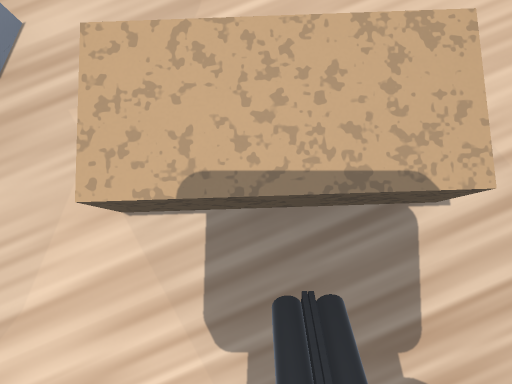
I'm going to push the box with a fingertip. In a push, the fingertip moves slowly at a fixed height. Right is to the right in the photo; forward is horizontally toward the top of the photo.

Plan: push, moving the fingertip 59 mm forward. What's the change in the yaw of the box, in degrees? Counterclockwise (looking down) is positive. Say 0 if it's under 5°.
22
